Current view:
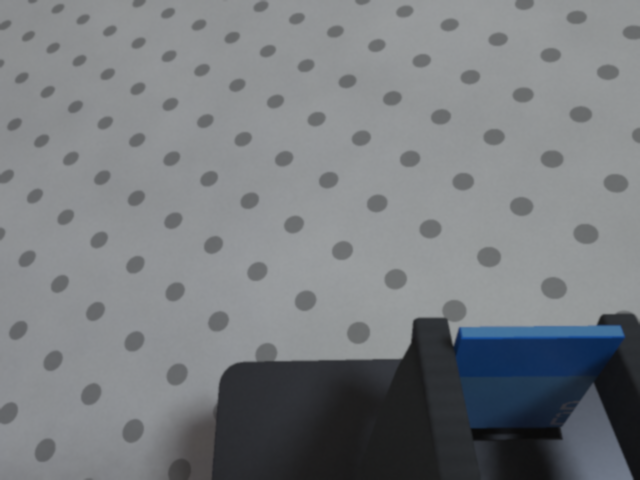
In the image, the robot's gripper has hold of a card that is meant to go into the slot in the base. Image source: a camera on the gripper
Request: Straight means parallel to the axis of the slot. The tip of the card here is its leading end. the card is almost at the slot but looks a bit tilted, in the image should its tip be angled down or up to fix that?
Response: its tip should be angled up.
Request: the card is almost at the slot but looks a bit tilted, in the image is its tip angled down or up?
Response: its tip is angled down.
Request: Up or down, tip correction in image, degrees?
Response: Up 11°
